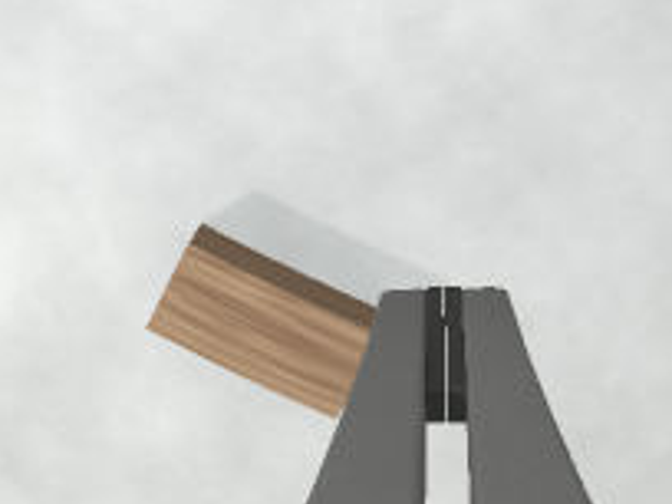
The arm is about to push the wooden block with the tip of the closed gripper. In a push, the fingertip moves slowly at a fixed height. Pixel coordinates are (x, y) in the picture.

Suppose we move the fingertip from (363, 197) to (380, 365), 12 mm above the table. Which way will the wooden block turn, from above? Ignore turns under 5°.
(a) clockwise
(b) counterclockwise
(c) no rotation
a
